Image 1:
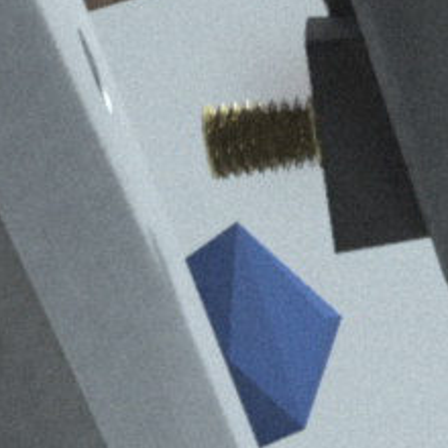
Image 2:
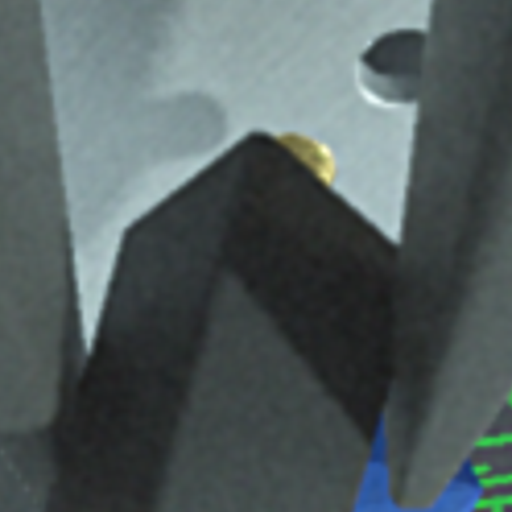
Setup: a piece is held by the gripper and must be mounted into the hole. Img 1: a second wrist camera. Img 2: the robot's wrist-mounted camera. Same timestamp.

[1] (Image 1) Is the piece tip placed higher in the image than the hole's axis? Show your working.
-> Tip at (208, 143), hole at (95, 70)
Gap along the axis ≈ 8.3 mm
Pushed straight in, it lands at (129, 168)
Its miss has a component of 104.0 px toward the bottom of the picture
Scale that way ≈ 10.17 px/mm
Offset = 104.0 / 10.17 = 10.2 mm
So: No
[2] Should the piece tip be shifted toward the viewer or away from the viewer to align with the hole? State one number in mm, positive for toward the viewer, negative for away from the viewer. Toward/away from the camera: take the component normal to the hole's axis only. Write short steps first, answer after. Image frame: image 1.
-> Image 1: tip at (208, 143), hole at (95, 70)
Image 2: tip at (296, 163), hole at (402, 69)
Let g be the gap along the axis, d the offset away from image 1's camera, and s the offset downward in image 1
s ≈ 10.2 mm
In image 1 it looks 8.0 mm out along the axis: 1.0 g + 0.07 d = 8.0
In image 2 it looks 6.8 mm out along the axis: 0.64 g + 0.66 d + 0.39 s = 6.8
Solving: g = 8.3 mm, d = -3.7 mm
So: -3.7
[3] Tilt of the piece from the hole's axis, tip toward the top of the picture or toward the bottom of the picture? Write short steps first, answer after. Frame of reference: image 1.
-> Tip at (208, 143)
10 mm back along its center line: (305, 132)
If it were straight, that would be at (300, 114)
The difference has a component of 18.1 px toward the bottom of the picture
At about 9.8 px/mm, that's 18.1 / 9.8 = 1.8 mm
Its rear end leans asin(1.8 / 10) = 10° that way, so its tip points toward the top of the picture
So: Up
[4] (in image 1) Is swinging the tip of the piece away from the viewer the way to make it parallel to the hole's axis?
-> No
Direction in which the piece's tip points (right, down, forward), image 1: [-0.99, 0.13, -0.08]
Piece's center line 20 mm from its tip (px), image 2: (249, 325)
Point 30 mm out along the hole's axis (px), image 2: (422, 313)
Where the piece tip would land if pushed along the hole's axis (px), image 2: (294, 102)
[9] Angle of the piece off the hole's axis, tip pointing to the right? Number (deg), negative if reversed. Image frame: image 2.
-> 13
